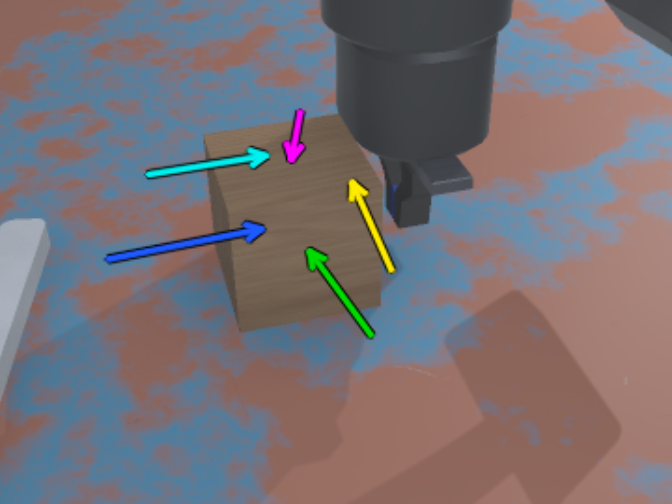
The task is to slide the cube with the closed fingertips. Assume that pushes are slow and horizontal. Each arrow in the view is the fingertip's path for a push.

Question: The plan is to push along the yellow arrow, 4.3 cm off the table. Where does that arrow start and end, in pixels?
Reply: From (391, 270) to (352, 182)

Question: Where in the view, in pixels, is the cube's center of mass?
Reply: (291, 219)

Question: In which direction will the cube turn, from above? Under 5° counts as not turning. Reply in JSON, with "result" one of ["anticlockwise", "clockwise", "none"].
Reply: {"result": "anticlockwise"}
